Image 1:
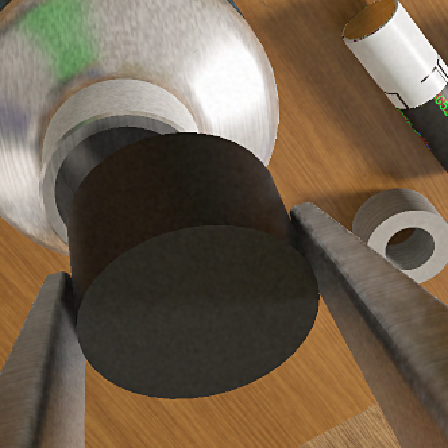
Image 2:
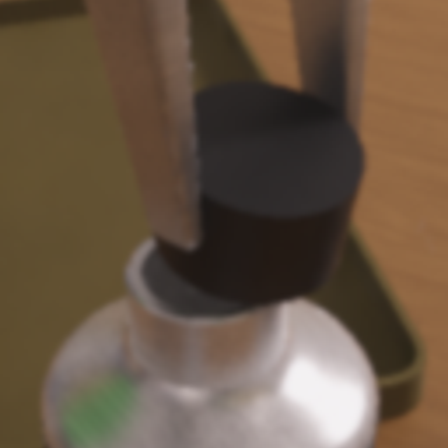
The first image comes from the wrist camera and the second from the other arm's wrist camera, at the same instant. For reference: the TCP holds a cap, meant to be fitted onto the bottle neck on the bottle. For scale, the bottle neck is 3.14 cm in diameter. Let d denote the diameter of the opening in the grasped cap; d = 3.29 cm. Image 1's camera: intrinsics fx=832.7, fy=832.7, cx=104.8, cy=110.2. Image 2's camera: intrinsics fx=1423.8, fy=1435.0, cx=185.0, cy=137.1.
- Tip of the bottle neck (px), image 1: [126, 192]
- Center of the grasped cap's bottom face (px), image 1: [173, 218]
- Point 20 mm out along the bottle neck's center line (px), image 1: [132, 251]
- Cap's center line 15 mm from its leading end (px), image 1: [189, 280]
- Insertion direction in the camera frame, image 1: [-0.03, -0.37, 0.93]
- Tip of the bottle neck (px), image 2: [206, 269]
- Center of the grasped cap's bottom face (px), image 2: [246, 234]
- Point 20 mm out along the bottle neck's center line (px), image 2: [204, 184]
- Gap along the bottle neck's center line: 6.8 mm
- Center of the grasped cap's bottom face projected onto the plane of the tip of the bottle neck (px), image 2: [246, 263]
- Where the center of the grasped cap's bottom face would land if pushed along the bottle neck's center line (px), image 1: [169, 200]

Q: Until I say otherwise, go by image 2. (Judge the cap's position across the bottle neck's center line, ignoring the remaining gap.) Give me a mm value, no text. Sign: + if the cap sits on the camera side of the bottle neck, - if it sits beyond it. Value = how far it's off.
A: -1.9

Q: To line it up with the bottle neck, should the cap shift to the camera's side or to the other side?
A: the camera's side

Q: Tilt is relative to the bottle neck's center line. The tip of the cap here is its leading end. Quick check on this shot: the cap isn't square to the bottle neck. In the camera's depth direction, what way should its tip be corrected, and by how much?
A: Toward the camera, 8°

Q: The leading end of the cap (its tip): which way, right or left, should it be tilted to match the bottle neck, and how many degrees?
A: Right, 9°

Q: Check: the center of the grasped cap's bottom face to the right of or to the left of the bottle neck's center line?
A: Right

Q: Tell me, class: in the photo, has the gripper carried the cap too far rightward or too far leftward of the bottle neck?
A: It has carried it too far rightward.

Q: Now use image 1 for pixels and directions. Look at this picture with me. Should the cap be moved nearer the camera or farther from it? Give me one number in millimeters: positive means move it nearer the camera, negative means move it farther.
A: +3.0 mm
